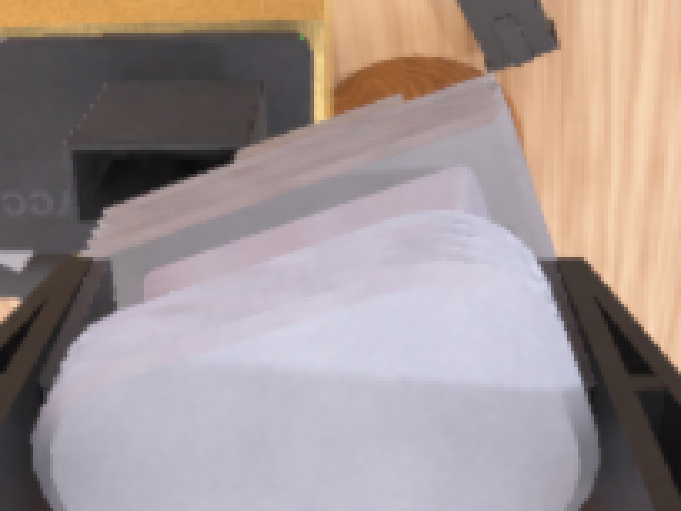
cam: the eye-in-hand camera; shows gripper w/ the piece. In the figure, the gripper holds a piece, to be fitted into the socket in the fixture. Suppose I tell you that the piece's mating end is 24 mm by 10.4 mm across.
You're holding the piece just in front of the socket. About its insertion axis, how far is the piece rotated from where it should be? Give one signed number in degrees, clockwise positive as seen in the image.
-20°

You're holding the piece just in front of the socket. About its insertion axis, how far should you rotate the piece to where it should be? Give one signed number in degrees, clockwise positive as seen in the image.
+20°

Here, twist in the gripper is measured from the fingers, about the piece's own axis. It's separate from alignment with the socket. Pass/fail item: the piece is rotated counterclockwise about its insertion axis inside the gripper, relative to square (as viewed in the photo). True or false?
True

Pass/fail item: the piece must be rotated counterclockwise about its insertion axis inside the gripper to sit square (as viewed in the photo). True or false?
False

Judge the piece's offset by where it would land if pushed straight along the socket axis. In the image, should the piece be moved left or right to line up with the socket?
Left

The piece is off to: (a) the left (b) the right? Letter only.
b

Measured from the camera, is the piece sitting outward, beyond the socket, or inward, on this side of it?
Inward

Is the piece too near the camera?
Yes

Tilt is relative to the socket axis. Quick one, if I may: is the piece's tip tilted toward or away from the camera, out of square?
Away

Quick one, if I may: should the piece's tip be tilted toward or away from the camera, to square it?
Toward
